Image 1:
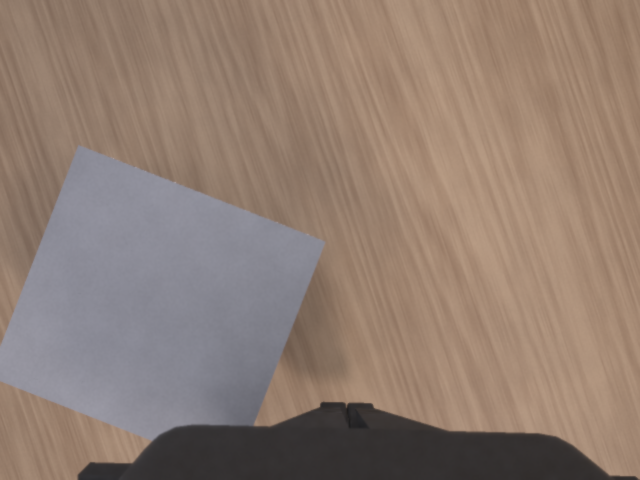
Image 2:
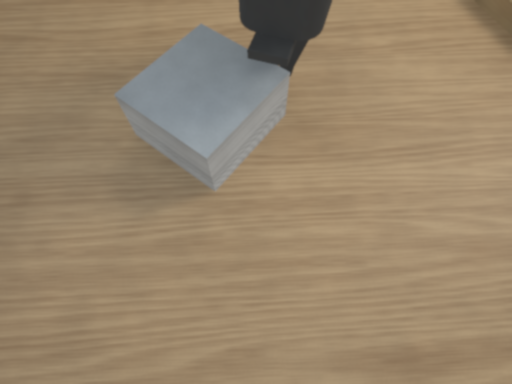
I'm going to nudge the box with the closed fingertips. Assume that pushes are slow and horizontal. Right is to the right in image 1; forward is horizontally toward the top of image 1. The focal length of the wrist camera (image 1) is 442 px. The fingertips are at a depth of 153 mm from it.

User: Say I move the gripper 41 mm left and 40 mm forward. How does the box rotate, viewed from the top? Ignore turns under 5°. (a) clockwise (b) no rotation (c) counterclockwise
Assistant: c

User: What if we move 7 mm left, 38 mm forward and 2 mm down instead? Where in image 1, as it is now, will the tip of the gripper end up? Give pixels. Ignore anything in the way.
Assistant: (325, 302)
